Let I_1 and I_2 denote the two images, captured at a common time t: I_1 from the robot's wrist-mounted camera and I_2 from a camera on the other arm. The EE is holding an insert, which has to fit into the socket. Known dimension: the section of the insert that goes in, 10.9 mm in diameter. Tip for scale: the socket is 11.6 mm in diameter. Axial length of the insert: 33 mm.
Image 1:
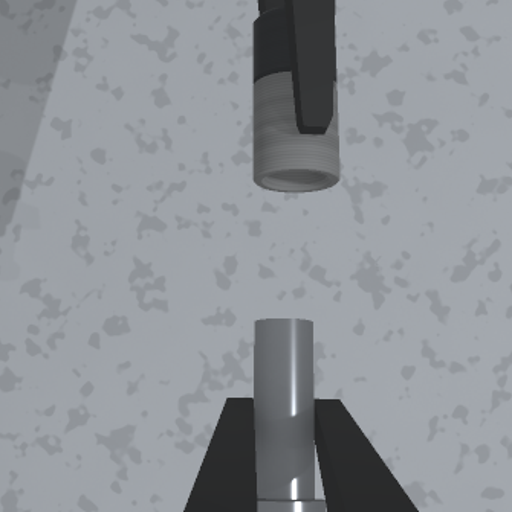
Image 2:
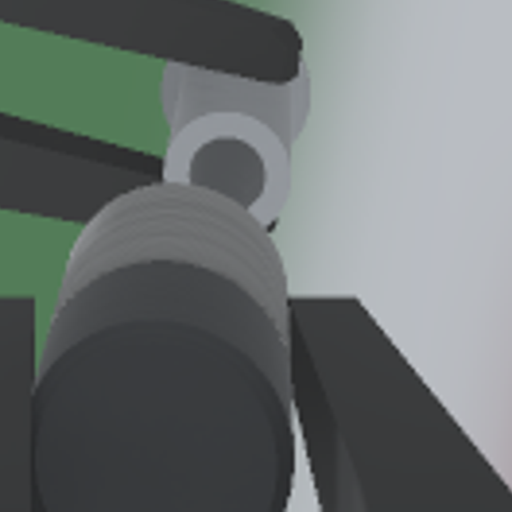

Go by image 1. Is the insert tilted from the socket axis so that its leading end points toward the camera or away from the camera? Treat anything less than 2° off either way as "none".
none
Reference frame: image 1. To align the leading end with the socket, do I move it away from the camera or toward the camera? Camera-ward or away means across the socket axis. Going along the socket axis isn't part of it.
toward
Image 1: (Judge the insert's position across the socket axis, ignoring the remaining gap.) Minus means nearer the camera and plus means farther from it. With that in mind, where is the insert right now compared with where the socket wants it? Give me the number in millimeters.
+3.0 mm
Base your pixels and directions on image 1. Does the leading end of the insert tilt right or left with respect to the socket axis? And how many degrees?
right, 1°
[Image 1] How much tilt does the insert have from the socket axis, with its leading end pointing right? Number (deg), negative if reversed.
1
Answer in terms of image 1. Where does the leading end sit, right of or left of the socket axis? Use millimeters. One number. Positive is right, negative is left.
-2.9
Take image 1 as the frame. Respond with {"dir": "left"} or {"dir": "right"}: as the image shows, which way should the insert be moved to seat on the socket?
{"dir": "right"}
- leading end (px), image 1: [283, 322]
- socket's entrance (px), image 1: [296, 181]
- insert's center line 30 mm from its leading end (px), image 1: [283, 493]
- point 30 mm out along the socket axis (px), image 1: [299, 339]
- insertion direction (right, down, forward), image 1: [0.00, -0.95, 0.32]
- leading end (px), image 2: [227, 175]
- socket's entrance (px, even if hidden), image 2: [175, 293]
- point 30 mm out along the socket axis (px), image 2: [187, 190]
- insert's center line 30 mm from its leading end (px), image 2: [235, 96]
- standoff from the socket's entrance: 26.4 mm
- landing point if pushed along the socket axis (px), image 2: [222, 264]
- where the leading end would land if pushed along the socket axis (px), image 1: [281, 185]
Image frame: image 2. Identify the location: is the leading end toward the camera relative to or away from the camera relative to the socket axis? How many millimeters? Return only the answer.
toward, 2.6 mm
